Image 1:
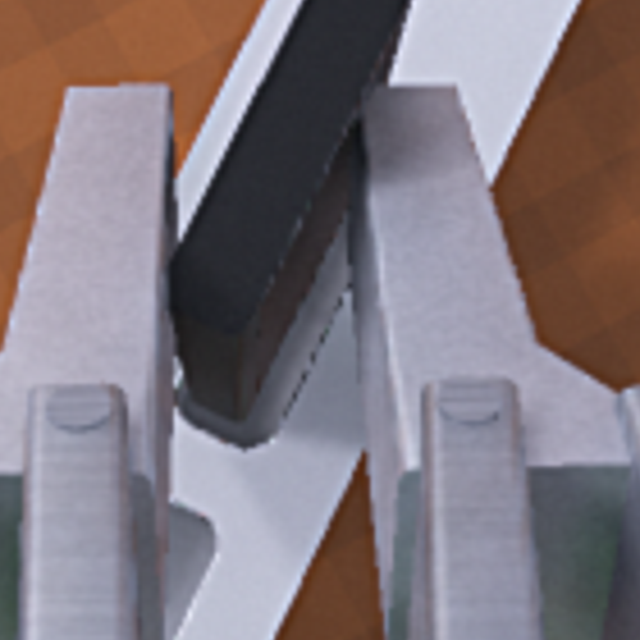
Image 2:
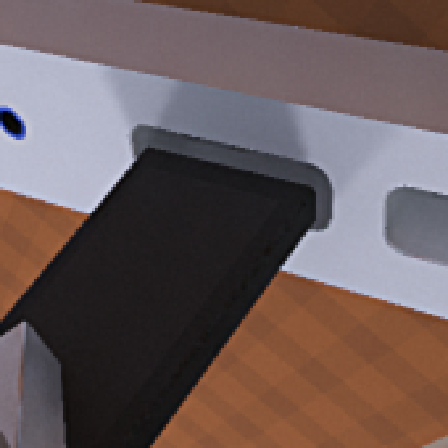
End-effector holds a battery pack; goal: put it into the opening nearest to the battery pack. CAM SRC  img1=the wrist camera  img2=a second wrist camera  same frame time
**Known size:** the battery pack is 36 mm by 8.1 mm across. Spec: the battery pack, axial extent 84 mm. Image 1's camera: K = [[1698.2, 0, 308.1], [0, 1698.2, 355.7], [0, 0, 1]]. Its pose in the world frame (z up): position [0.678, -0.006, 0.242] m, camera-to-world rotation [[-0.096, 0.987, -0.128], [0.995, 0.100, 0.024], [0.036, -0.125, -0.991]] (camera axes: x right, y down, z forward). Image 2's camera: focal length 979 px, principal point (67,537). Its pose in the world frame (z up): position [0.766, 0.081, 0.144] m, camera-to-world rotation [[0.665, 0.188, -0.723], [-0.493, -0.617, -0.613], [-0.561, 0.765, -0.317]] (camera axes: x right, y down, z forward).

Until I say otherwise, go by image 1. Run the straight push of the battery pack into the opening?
Yes. It's lined up and straight, so slide it straight in.
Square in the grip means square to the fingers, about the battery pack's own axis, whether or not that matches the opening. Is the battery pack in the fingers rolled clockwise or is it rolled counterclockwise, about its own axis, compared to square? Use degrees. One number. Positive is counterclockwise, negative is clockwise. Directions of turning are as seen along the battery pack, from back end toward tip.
-27
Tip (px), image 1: (274,292)
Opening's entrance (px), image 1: (283,295)
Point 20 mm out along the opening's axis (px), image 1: (287,268)
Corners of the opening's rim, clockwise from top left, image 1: (304,134), (398,179), (262,459), (165,413)
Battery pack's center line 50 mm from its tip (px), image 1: (281,214)
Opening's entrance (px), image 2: (226,177)
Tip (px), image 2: (228,183)
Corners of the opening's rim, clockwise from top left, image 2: (126,122), (330,170), (331,234), (139,182)
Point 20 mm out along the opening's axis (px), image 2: (169,249)
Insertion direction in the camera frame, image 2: [0.56, -0.76, 0.32]
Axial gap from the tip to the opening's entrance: 0 mm
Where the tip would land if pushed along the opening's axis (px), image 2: (228,182)
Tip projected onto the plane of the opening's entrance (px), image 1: (274,292)
